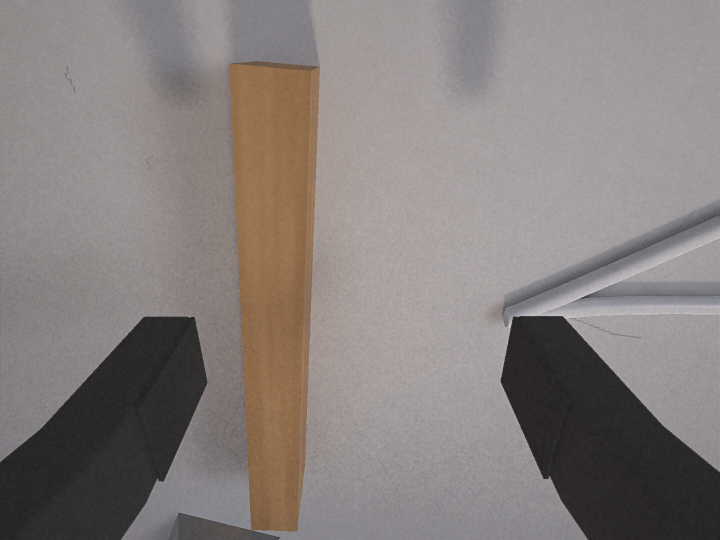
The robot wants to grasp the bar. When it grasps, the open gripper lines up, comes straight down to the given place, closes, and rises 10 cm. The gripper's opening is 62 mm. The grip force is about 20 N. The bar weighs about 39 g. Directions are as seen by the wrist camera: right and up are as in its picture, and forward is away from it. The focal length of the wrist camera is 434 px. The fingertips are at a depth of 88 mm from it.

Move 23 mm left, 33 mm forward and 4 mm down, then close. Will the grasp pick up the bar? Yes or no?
Yes

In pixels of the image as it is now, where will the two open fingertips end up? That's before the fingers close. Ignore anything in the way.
(162, 343) and (385, 342)

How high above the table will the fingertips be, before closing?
23 mm

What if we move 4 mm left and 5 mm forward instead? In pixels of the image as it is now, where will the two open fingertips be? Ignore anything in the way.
(192, 346) and (481, 345)

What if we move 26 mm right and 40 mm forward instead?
(340, 325) and (549, 325)
